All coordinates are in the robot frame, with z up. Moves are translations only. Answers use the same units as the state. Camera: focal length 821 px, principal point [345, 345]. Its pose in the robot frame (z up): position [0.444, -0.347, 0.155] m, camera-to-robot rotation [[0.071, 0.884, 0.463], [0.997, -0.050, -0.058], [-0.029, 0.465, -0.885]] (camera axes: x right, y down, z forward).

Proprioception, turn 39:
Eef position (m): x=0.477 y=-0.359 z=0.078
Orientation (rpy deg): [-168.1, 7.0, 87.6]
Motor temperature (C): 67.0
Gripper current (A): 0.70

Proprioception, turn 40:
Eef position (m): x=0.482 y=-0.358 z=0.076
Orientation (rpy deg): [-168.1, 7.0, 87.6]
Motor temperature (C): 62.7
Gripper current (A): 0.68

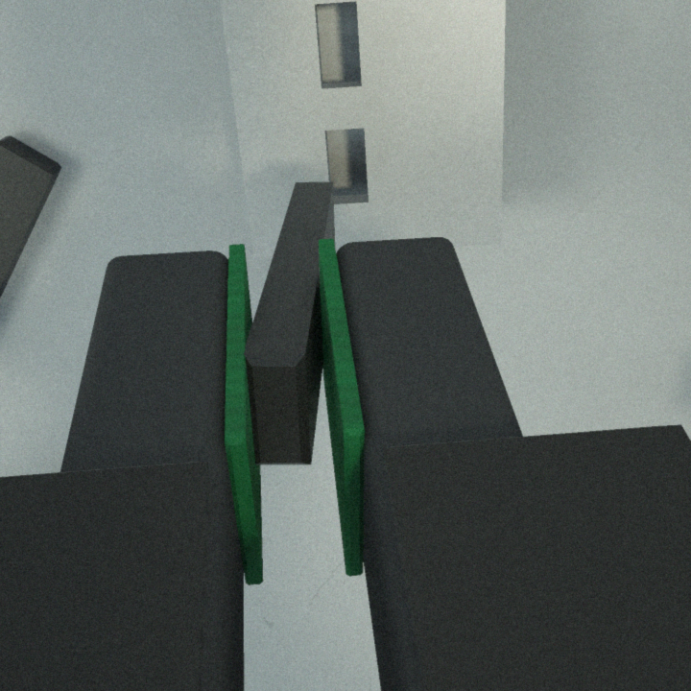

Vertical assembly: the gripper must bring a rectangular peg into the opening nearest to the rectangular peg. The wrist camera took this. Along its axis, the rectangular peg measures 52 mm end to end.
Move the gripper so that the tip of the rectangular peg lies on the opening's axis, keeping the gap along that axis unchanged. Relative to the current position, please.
x=-0.001 y=0.004 z=0.000
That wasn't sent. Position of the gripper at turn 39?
x=0.477 y=-0.359 z=0.078
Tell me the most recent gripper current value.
0.68 A
